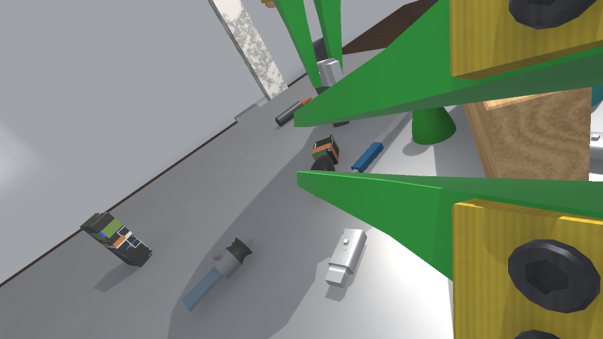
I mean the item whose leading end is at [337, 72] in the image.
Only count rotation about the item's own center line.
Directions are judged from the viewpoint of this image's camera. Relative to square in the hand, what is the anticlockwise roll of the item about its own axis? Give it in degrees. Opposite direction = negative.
5

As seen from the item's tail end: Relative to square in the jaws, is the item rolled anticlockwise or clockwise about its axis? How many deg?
5 degrees clockwise
